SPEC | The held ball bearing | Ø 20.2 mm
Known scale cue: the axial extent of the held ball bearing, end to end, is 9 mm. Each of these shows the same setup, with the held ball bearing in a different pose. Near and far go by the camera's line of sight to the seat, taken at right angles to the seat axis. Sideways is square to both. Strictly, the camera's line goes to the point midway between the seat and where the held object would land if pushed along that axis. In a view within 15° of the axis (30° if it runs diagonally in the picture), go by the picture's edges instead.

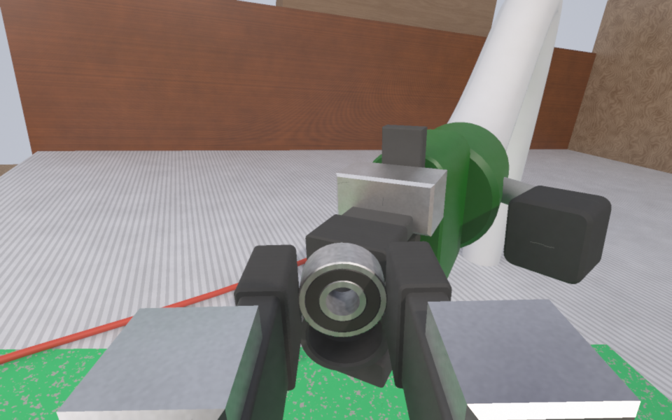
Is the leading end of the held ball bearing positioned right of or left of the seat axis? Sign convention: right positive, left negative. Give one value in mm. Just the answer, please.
-0.5
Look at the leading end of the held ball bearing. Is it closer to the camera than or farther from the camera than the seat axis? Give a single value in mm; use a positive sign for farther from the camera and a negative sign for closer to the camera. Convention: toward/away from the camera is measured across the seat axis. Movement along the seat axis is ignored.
-18.4
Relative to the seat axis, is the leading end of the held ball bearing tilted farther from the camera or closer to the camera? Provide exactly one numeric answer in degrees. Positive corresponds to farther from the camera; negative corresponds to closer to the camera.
0.0
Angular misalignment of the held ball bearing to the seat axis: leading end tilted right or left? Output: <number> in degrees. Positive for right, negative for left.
0.0

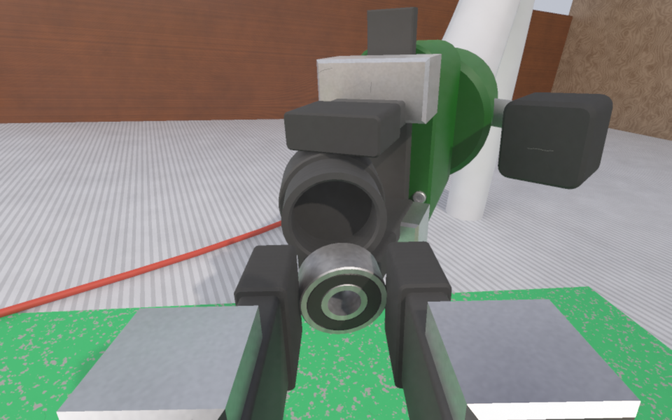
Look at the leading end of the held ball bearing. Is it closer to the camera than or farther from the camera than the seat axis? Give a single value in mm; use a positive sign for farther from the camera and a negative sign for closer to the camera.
14.2
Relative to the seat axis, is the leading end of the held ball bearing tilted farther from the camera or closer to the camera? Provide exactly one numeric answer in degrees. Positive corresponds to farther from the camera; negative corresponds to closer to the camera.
-5.0
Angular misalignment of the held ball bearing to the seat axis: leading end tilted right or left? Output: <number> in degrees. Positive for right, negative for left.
-4.2

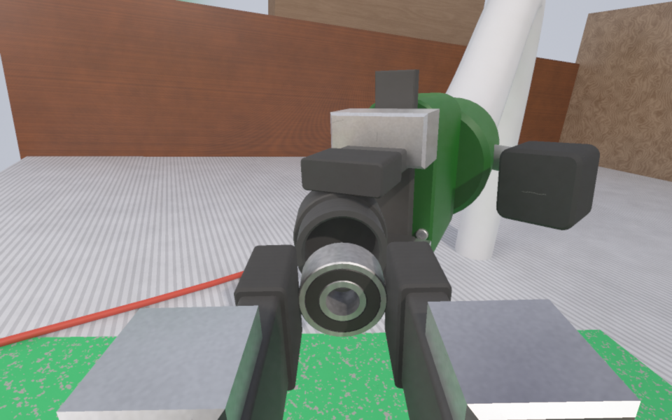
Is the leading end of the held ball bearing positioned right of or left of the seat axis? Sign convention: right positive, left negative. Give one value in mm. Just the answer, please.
-0.4
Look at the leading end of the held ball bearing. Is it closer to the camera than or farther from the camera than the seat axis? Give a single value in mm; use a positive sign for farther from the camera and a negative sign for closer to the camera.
2.6
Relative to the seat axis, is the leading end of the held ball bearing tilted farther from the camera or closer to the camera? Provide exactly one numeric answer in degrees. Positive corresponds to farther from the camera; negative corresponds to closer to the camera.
-2.2
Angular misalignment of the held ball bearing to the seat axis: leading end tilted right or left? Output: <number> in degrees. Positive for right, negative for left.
1.5

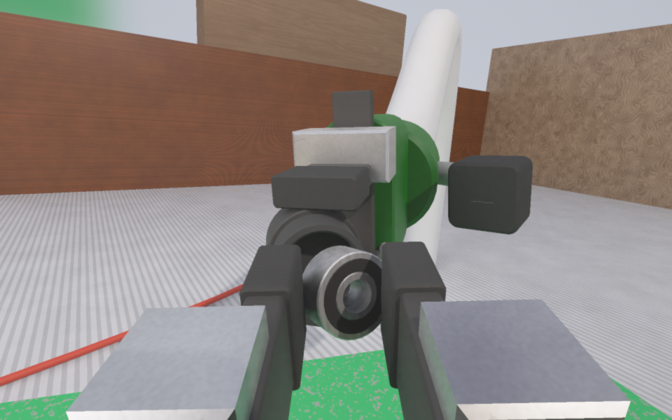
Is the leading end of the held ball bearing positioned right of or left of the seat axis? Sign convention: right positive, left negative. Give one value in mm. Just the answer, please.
2.1
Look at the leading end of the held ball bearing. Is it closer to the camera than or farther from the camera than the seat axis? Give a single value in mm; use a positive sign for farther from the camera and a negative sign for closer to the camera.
2.2
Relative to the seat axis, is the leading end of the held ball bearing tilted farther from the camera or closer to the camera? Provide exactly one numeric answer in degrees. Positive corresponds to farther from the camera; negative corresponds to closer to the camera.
3.5
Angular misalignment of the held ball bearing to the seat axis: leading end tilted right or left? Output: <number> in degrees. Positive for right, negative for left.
-20.7

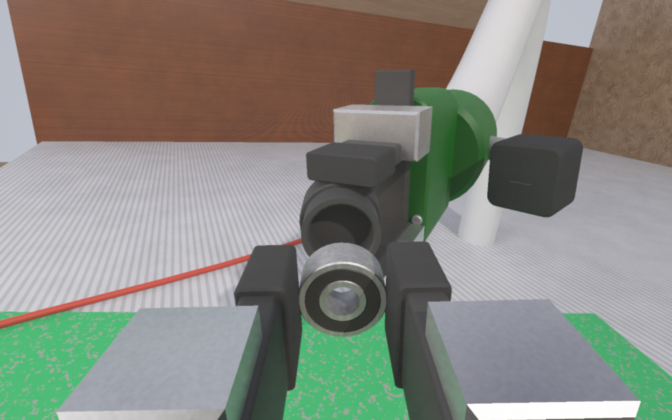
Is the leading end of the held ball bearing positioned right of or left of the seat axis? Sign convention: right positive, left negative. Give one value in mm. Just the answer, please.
0.0
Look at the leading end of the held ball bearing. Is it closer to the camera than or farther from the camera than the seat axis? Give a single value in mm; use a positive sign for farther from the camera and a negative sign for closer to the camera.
0.0
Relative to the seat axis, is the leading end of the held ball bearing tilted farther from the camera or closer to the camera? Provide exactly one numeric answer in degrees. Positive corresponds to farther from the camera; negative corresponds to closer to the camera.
0.0
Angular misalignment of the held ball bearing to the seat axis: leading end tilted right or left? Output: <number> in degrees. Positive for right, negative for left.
0.0
